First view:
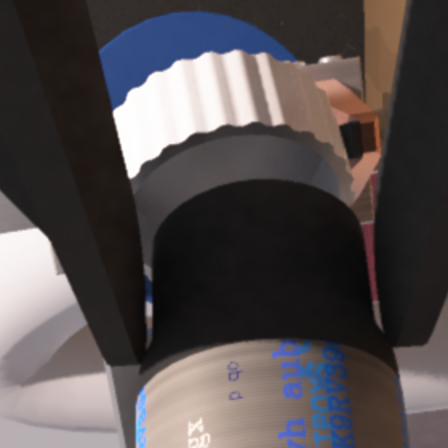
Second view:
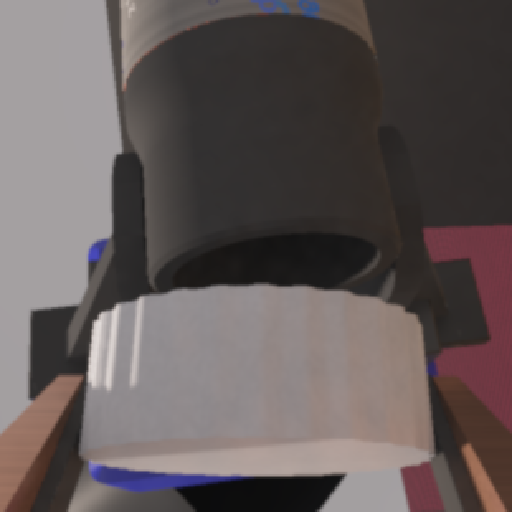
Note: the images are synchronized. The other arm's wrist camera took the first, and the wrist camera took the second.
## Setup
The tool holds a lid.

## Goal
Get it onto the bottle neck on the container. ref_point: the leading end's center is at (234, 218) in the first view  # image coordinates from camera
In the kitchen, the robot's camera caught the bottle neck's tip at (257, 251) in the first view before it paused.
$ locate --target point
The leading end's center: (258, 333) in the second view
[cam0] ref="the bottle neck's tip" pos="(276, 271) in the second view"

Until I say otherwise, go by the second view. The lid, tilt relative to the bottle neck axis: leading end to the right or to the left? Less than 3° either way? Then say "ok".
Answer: right
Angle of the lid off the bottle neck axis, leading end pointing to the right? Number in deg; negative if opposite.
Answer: 7.0
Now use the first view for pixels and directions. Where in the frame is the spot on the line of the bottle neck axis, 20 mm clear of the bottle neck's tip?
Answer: (249, 142)
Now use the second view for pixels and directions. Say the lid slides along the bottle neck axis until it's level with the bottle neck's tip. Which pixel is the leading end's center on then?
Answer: (250, 271)
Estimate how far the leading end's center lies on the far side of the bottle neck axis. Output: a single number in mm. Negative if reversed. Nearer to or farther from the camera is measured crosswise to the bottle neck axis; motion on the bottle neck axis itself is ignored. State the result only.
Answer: -1
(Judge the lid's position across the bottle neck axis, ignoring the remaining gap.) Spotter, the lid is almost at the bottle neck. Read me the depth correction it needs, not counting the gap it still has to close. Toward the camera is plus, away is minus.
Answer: -1 mm
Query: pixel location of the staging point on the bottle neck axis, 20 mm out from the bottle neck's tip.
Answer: (301, 460)
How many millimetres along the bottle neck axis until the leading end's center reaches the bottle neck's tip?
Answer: 7 mm
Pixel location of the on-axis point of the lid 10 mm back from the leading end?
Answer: (257, 431)
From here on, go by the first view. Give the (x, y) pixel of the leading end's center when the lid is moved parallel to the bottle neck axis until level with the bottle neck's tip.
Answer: (236, 258)
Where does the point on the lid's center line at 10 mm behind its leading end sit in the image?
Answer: (222, 165)
